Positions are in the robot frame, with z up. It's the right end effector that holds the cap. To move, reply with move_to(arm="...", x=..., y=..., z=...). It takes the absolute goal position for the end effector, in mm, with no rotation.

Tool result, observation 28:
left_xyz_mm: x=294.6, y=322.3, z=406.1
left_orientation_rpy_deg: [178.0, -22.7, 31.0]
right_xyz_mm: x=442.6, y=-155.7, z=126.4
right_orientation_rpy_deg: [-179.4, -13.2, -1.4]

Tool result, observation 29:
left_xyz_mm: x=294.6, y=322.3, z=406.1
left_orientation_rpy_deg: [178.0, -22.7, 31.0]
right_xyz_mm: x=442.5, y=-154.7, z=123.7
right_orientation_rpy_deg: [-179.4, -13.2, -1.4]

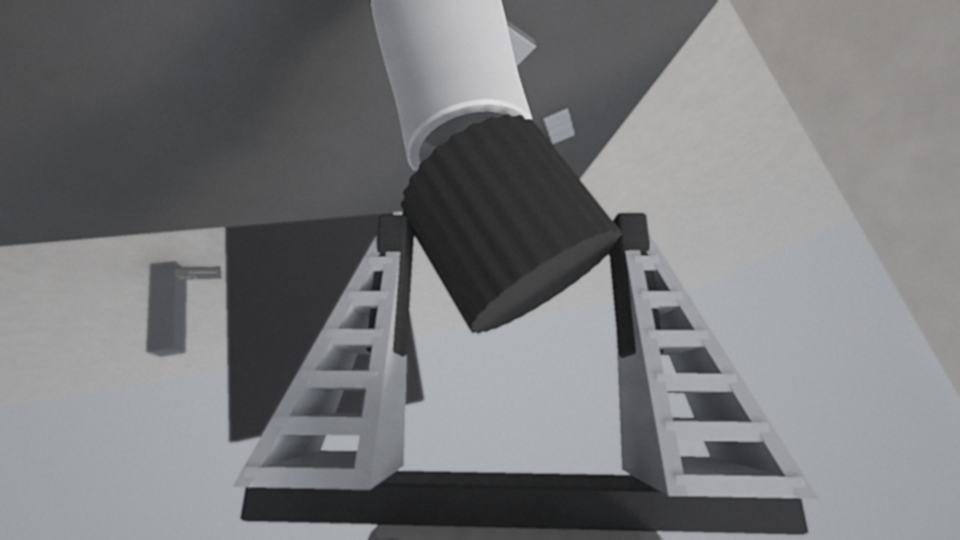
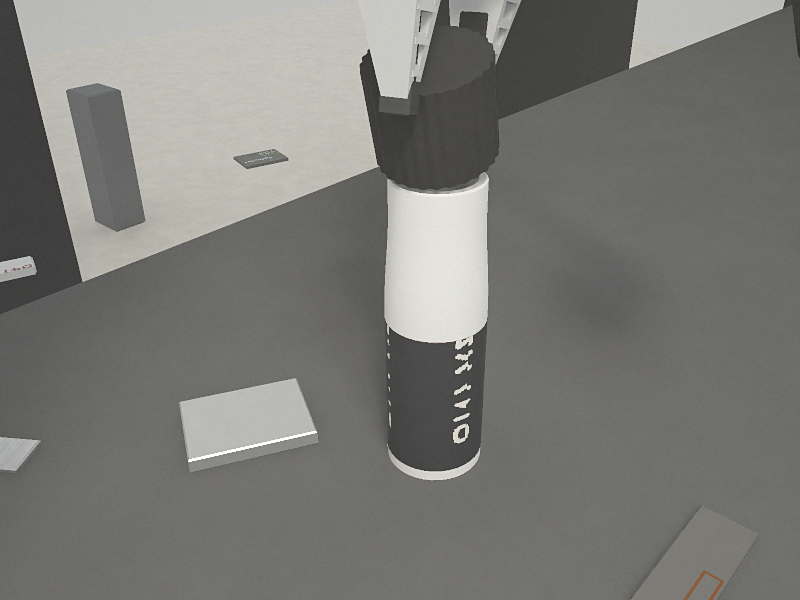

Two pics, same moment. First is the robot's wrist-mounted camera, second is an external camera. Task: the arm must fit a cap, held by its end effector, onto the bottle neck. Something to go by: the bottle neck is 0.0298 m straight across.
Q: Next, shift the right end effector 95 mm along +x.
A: move_to(arm="right", x=537.5, y=-154.7, z=123.7)
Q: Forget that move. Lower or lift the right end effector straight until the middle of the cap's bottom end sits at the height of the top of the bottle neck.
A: move_to(arm="right", x=442.5, y=-154.7, z=116.6)
